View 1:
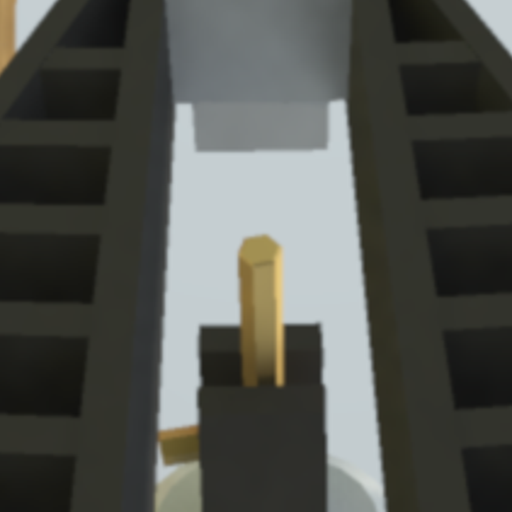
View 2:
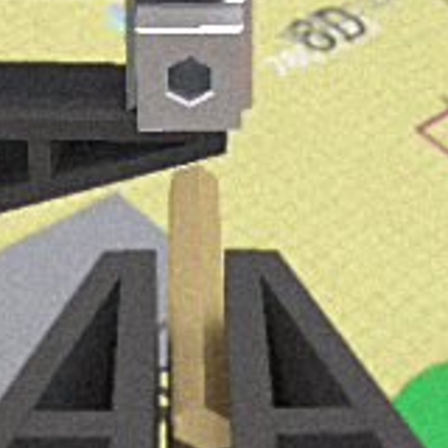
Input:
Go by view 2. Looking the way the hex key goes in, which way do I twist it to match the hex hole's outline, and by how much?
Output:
Counterclockwise, 12°
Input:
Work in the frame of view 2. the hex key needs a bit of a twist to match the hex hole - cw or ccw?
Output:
ccw
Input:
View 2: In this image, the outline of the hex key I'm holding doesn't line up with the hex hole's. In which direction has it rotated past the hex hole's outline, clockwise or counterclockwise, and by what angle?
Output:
Clockwise, 12°.
